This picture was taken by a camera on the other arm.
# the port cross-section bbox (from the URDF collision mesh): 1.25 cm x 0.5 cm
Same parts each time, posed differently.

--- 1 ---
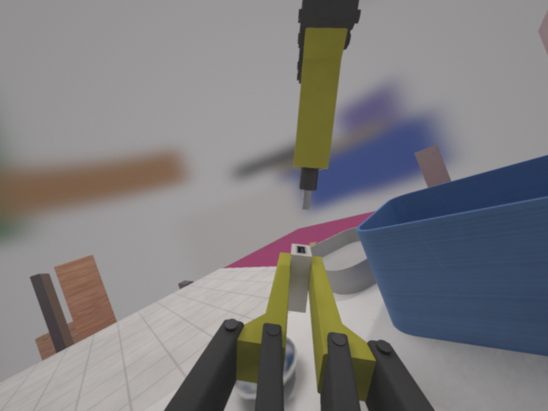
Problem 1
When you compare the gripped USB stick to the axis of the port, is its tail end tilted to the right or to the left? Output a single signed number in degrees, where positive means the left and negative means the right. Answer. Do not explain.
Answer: 0
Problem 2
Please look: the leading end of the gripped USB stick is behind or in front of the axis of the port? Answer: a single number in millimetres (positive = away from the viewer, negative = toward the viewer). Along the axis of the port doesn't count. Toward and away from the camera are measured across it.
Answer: 0.0
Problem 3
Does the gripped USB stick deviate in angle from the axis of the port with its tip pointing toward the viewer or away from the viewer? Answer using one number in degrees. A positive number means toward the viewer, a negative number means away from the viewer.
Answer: 0
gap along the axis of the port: 27.4 mm

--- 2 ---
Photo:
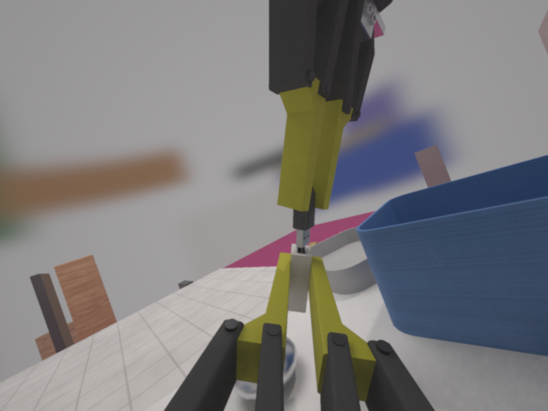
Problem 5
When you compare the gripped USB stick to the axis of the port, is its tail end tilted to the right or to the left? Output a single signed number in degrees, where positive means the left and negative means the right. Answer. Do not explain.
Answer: 3
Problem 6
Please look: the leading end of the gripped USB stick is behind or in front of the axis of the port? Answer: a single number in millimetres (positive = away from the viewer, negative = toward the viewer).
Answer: 1.5
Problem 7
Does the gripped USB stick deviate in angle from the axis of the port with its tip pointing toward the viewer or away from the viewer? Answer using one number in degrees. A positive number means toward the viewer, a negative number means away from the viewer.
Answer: -1
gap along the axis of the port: 2.9 mm

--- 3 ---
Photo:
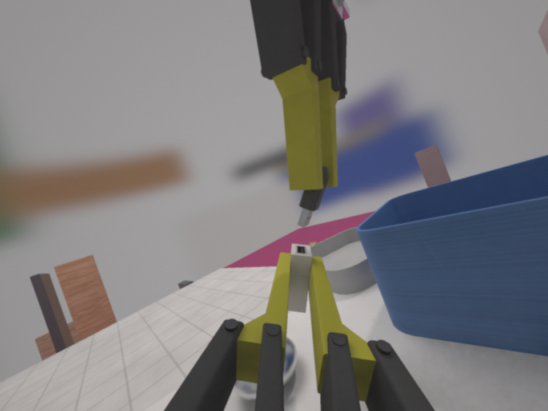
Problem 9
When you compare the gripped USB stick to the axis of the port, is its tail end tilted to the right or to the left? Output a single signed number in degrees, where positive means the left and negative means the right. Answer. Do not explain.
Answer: -12
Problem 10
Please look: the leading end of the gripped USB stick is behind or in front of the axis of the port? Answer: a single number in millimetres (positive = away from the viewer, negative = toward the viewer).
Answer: 4.1
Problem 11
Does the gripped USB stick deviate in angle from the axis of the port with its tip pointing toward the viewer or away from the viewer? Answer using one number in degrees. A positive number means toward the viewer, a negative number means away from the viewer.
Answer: -2
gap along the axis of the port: 15.6 mm

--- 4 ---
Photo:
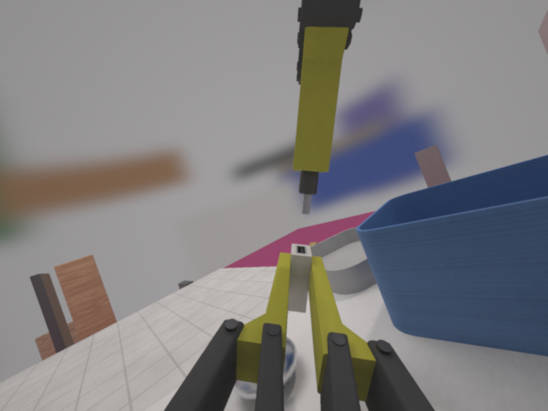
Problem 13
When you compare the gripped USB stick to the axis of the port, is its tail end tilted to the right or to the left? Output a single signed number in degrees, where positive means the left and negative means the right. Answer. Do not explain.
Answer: 0
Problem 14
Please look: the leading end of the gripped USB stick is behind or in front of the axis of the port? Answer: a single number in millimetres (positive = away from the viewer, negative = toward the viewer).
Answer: -3.5
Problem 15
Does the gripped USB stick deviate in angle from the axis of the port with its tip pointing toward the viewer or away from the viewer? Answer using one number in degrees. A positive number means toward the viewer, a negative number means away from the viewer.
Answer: 0
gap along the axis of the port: 25.4 mm
